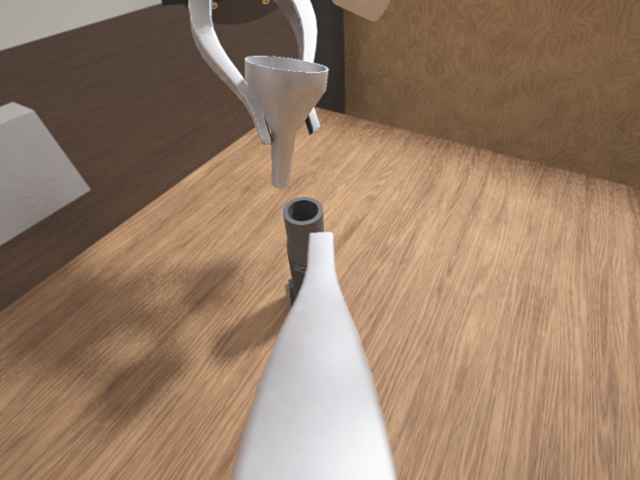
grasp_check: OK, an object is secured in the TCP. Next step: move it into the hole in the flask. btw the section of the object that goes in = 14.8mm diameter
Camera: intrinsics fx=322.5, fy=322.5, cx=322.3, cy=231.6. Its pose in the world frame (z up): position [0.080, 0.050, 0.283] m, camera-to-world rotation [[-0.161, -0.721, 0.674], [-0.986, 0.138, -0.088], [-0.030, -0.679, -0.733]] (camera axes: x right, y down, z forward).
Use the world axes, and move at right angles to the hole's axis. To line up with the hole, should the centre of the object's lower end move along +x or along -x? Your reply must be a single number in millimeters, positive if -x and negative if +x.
-4.1
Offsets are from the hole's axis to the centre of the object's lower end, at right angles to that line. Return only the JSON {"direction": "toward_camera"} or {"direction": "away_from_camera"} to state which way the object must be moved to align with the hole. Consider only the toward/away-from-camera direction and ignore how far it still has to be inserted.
{"direction": "away_from_camera"}
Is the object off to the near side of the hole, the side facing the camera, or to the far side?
near
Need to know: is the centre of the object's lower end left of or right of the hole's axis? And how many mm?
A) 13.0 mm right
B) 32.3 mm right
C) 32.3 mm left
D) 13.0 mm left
D
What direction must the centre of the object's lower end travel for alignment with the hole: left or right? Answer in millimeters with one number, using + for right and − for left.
13.0
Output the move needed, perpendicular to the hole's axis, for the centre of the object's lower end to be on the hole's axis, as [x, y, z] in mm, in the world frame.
[4.1, -13.1, 0.0]
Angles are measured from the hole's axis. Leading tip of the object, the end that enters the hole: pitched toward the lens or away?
Toward the lens
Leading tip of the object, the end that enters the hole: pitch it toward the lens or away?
Away
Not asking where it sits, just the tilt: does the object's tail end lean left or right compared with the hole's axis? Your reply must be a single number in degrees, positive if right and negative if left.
11
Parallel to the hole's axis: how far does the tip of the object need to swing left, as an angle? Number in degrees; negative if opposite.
-11
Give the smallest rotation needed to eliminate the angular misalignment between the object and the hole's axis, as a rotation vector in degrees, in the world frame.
[-11, -11, 0]
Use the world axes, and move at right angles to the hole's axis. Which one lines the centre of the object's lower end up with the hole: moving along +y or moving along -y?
-y
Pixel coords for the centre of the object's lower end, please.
(280, 184)
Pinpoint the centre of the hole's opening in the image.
(302, 210)
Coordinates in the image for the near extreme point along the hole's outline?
(304, 221)
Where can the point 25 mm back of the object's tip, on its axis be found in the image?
(282, 147)
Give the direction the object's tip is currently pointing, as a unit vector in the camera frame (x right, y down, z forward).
[-0.13, 0.82, 0.56]
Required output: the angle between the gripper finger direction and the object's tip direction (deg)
41
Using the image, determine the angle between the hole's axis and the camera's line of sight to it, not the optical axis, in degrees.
47
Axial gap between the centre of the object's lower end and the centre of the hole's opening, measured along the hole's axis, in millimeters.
29.7 mm
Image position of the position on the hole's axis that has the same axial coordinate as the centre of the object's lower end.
(299, 177)
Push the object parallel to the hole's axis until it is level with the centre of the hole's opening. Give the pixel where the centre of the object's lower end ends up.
(285, 216)
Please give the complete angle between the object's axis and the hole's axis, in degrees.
15
